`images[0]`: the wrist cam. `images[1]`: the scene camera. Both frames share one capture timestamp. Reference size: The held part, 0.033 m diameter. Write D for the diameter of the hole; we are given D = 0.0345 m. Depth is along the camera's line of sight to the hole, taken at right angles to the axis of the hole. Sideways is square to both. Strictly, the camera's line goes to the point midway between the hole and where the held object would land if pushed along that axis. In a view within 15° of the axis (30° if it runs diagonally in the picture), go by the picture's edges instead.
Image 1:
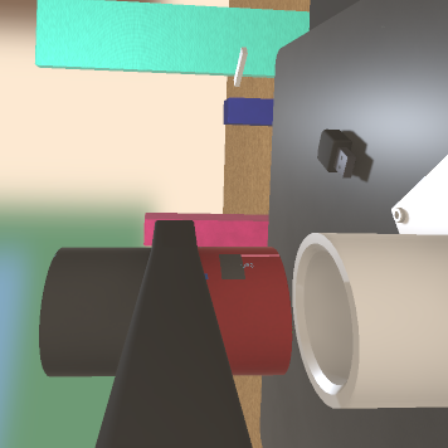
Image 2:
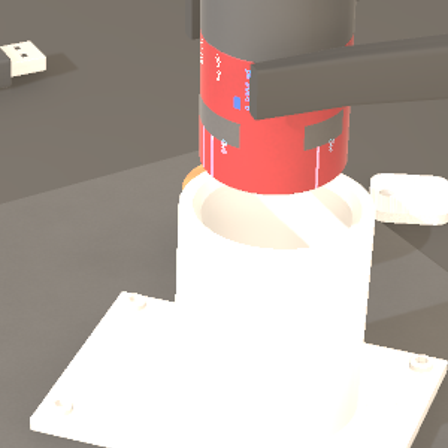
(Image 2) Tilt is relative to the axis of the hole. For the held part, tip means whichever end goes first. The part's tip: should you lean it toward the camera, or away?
toward
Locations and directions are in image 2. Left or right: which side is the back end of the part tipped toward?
Left
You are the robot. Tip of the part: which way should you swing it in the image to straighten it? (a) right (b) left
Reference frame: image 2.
b
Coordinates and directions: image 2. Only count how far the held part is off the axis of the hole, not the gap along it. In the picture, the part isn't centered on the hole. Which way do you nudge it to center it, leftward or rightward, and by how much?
Rightward, 1.6 mm
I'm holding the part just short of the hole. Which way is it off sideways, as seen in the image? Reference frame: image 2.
Left.
